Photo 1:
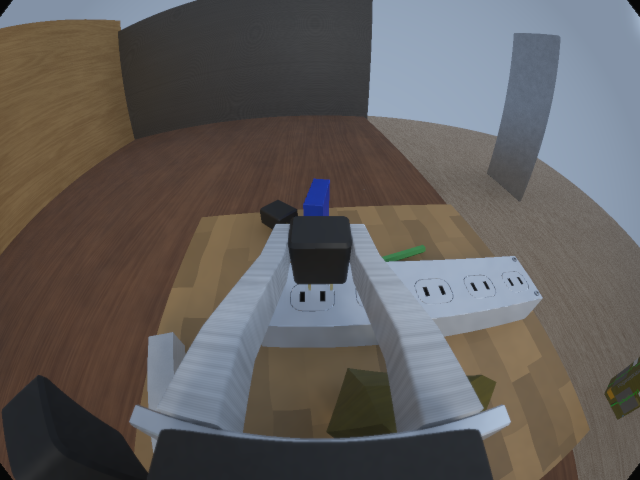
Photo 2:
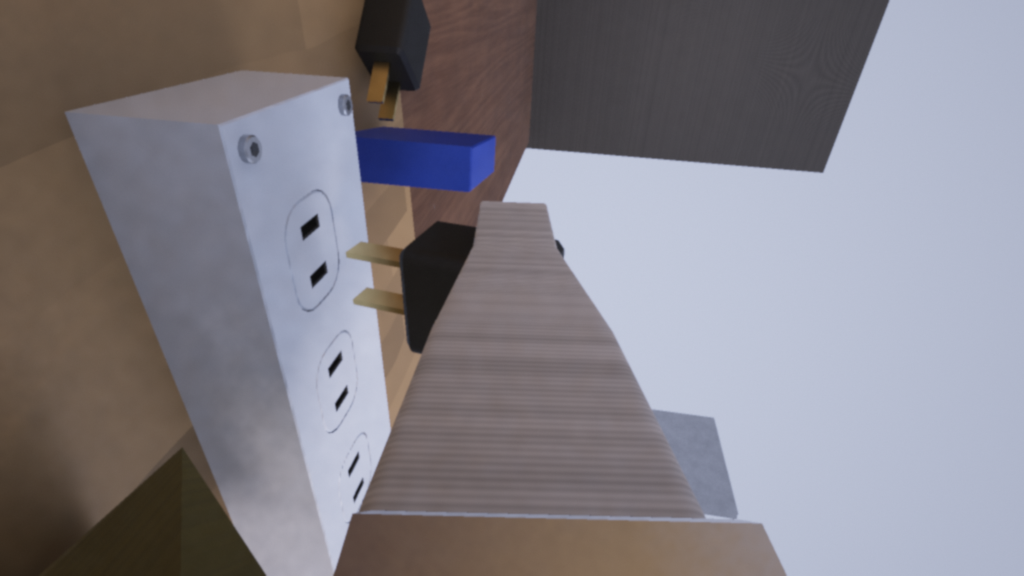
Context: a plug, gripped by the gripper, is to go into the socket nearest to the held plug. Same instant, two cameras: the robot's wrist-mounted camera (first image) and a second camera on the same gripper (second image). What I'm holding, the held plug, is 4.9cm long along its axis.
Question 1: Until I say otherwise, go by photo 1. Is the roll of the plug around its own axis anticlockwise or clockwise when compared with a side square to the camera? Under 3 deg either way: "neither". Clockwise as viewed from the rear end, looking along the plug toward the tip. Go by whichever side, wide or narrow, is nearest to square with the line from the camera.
neither
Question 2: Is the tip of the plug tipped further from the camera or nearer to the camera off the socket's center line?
further
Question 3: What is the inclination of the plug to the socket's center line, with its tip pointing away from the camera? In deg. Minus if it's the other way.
+9
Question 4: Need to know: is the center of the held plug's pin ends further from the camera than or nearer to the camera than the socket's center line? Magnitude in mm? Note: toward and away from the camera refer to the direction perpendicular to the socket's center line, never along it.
0 mm
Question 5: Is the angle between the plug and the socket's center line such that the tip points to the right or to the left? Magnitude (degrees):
right, 1 deg
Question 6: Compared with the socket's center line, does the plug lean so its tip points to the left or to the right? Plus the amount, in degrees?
right, 1 deg
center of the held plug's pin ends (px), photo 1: (320, 286)
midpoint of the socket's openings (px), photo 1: (312, 296)
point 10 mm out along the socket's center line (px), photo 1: (312, 286)
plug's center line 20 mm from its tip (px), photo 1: (320, 267)
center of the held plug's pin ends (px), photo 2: (355, 272)
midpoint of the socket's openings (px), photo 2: (314, 251)
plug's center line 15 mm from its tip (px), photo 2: (411, 283)
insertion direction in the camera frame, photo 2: [-0.99, -0.11, 0.11]
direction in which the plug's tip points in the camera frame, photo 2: [-0.95, -0.18, 0.25]
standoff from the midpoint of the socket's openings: 9 mm
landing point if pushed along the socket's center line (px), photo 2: (318, 268)
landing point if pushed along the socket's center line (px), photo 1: (320, 295)
